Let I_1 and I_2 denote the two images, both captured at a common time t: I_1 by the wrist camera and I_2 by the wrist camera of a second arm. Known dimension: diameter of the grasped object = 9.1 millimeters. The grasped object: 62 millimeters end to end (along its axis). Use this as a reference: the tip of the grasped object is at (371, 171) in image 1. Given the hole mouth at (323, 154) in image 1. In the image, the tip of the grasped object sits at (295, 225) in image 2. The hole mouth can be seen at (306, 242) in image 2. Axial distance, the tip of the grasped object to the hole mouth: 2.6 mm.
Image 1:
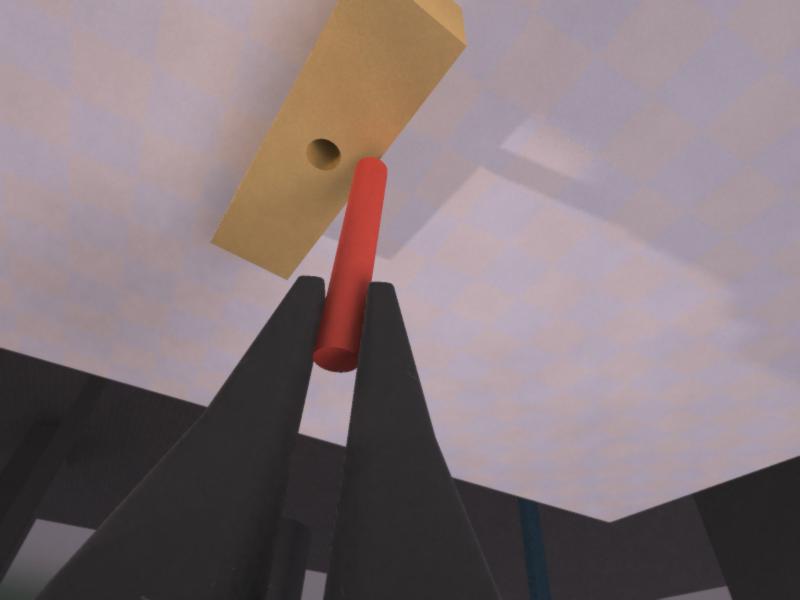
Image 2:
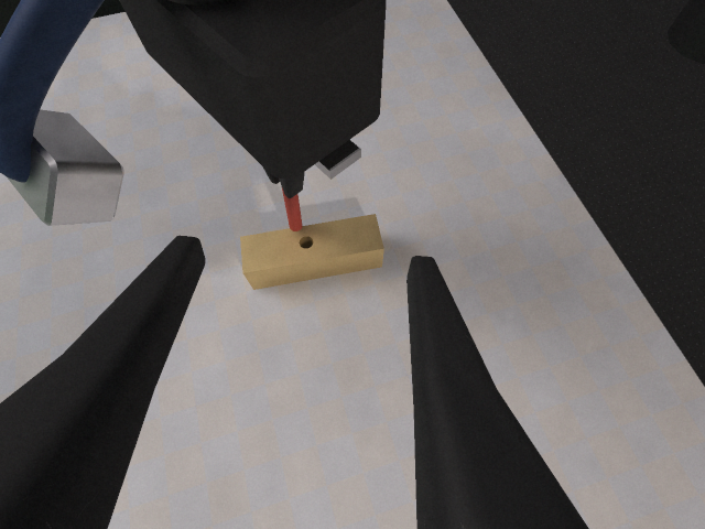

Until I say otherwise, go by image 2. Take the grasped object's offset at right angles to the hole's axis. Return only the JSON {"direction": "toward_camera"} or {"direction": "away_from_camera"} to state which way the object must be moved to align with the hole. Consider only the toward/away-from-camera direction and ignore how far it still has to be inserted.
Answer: {"direction": "toward_camera"}
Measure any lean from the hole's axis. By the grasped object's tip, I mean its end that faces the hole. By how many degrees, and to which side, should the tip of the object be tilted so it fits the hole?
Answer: 3° to the right
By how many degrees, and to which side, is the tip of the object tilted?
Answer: 3° to the left
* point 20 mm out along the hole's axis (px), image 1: (310, 196)
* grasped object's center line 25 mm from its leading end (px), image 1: (360, 231)
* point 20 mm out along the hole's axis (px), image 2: (302, 227)
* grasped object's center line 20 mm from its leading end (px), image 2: (293, 209)
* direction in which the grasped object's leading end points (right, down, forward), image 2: [-0.04, 0.45, 0.89]
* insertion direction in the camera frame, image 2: [0.02, 0.43, 0.90]
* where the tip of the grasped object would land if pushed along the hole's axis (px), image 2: (296, 227)
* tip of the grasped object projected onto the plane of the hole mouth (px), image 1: (372, 166)
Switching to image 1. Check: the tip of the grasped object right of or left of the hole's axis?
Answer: right
